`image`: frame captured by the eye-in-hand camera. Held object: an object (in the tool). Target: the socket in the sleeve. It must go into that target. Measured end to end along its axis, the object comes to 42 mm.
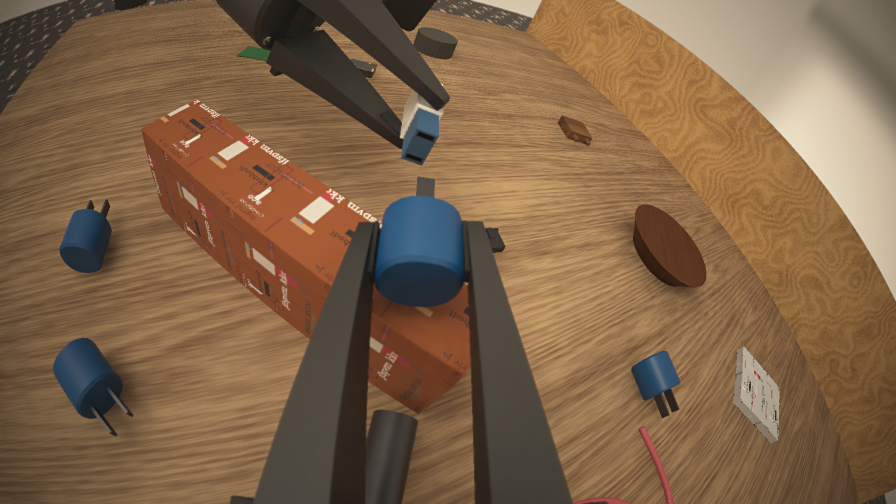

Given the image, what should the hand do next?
Roll the object 13° clockwise, as seen from its back end. Shift the object 2.3 mm to the left and 0.6 mm away from the viewer. Then guide it straight in.

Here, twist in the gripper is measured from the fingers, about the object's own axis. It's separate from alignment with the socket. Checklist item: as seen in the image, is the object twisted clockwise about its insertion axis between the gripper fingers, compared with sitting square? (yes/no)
Yes

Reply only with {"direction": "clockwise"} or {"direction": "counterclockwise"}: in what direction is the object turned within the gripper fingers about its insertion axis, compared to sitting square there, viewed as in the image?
{"direction": "clockwise"}
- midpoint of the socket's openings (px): (419, 147)
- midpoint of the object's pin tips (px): (422, 190)
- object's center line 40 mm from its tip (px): (419, 280)
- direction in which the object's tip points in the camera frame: [-0.01, -0.79, 0.61]
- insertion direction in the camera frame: [-0.02, -0.78, 0.62]
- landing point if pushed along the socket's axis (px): (424, 146)
